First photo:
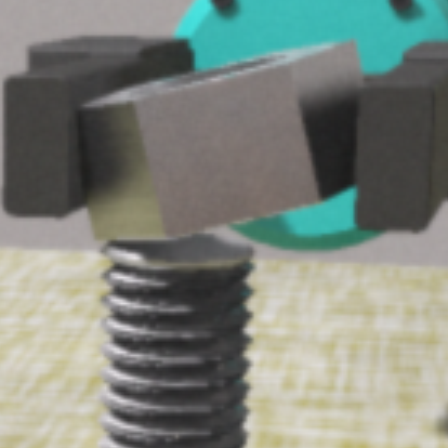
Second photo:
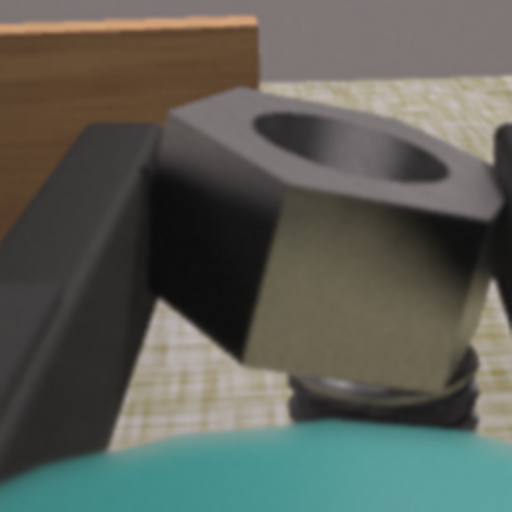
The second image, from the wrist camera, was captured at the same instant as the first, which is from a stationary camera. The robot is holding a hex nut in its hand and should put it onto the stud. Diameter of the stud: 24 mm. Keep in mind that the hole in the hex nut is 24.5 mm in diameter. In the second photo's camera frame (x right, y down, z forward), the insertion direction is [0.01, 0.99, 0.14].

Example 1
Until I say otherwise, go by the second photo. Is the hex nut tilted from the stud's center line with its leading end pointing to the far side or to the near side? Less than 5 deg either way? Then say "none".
none

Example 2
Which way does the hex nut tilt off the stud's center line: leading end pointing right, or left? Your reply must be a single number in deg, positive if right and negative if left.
-15

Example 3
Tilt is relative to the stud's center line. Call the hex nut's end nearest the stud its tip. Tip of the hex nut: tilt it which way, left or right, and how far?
15° to the right

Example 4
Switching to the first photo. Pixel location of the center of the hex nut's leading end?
x=238, y=207

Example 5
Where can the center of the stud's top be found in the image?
x=178, y=244

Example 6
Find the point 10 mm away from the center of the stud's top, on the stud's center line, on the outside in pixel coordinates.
x=180, y=179

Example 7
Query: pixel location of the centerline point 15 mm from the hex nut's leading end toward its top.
x=216, y=110

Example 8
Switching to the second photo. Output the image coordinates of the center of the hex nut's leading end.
x=309, y=304

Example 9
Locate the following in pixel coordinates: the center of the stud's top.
x=382, y=349

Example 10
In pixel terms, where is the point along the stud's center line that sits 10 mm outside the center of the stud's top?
x=382, y=271

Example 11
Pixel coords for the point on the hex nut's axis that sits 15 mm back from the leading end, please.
x=339, y=188

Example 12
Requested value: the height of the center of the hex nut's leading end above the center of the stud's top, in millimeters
6.0

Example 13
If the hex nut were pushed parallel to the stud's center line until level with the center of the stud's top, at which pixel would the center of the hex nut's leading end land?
x=310, y=351

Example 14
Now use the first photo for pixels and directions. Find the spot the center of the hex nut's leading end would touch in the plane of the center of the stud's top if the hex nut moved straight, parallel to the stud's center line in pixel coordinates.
x=236, y=247

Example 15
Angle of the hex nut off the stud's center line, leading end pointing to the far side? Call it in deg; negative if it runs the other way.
-3
